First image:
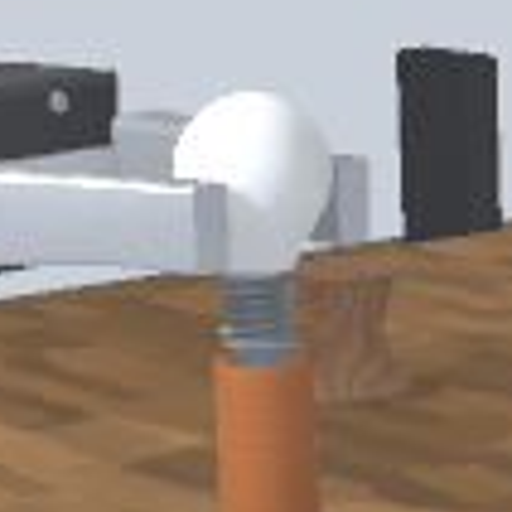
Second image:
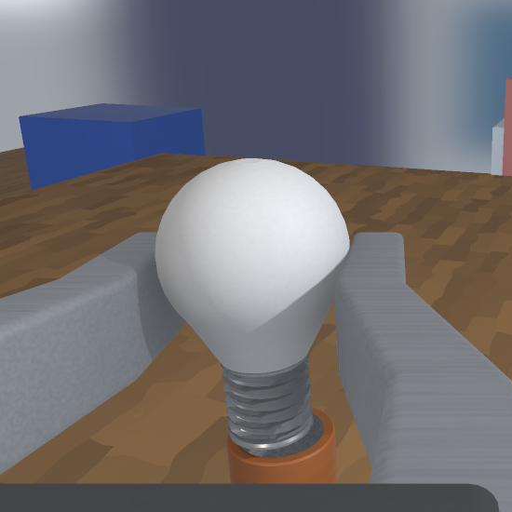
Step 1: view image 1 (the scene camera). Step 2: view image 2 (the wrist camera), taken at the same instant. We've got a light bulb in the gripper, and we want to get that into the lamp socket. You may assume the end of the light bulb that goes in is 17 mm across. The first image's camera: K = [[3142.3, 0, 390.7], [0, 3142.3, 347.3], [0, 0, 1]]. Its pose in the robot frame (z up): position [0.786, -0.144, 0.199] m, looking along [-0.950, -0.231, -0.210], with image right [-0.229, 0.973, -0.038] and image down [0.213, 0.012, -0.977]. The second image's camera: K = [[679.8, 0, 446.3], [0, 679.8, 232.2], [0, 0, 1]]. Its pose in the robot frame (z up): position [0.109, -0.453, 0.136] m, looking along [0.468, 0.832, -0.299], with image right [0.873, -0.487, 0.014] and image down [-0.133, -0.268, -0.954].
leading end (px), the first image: [258, 342]
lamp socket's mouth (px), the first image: [264, 357]
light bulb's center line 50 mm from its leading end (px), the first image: [250, 116]
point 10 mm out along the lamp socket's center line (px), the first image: [261, 312]
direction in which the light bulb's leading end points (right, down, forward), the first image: [0.03, 0.98, 0.20]
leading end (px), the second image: [271, 427]
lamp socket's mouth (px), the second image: [281, 431]
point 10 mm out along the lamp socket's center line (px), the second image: [278, 389]
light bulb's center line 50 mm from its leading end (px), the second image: [250, 187]
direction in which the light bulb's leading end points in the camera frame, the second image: [0.00, 0.95, 0.30]
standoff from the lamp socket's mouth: 2.7 mm
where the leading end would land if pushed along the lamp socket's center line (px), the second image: [272, 439]
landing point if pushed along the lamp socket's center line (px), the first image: [259, 354]

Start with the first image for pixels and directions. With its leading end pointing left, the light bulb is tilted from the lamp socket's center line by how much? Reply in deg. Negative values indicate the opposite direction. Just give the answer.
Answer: +1

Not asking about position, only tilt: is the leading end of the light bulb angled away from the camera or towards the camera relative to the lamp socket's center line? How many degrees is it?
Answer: 0°

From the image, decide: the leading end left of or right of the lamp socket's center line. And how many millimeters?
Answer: left, 1.0 mm

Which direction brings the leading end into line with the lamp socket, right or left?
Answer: right

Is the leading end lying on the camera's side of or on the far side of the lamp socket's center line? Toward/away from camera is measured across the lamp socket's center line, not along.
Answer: far side

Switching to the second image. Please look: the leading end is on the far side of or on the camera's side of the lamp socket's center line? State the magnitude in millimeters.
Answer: camera's side, 2.2 mm

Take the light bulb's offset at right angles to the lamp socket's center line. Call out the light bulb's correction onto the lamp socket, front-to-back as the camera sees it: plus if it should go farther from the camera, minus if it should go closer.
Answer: +2.2 mm
